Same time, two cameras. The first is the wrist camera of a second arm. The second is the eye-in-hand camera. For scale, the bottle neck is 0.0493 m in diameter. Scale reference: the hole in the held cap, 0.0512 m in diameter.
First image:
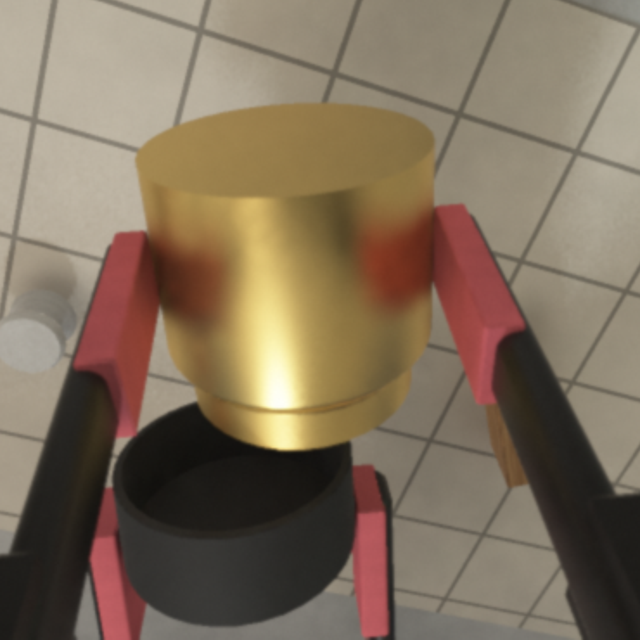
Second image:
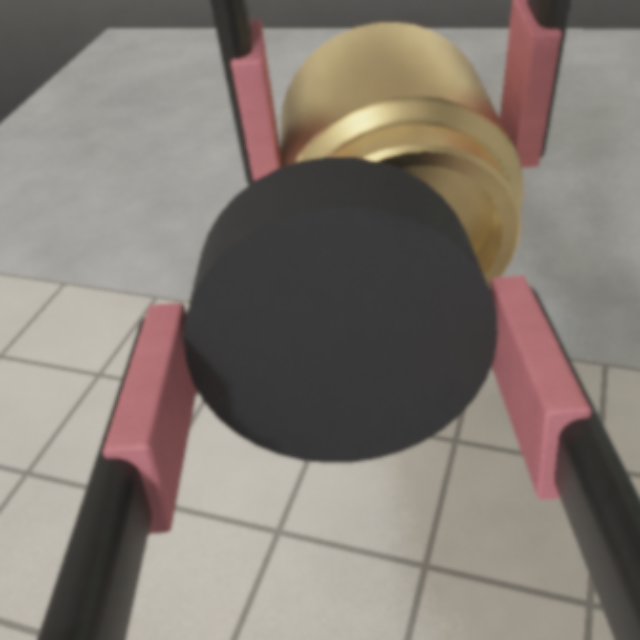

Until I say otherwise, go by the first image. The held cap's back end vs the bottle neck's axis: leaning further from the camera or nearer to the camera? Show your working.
Leading end at (233, 453)
20 mm back along its center line: (240, 524)
If it were straight, that would be at (242, 515)
The difference has a component of 9.6 px nearer to the camera
At about 3.29 px/mm, that's 9.6 / 3.29 = 2.9 mm
Its back end leans asin(2.9 / 20) = 8° that way, so its leading end points further from the camera
So: nearer
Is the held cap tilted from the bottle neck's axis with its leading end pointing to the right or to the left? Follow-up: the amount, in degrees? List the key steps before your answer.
Leading end at (233, 453)
20 mm back along its center line: (240, 524)
If it were straight, that would be at (242, 515)
The difference has a component of 2.0 px to the left
At about 4.15 px/mm, that's 2.0 / 4.15 = 0.5 mm
Its back end leans asin(0.5 / 20) = 1° that way, so its leading end points to the right
So: right, 1°
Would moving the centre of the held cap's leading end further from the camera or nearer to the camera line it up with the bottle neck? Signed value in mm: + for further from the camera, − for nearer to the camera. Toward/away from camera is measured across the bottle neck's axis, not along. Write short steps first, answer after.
The first image: leading end at (233, 453), bottle neck at (303, 375)
The second image: leading end at (337, 284), bottle neck at (412, 244)
Let g be the gap along the axis, d the offset away from the first image's camera, and s the offset to the right in the first image
s ≈ -17.9 mm
In the first image it looks 16.3 mm out along the axis: 0.8 g - 0.6 d - 0.04 s = 16.3
In the second image it looks 4.3 mm out along the axis: 0.62 g + 0.76 d + 0.19 s = 4.3
Solving: g = 16.8 mm, d = -3.6 mm
So: 3.6
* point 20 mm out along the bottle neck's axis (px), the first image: (308, 442)
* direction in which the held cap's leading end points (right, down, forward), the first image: [-0.05, -0.96, -0.28]
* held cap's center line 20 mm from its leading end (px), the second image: (342, 343)
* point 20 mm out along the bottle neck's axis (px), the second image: (427, 303)
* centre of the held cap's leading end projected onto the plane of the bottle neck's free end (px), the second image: (332, 235)
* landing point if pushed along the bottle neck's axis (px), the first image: (225, 395)
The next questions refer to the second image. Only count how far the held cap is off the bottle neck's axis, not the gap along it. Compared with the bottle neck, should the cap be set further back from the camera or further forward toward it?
Further back
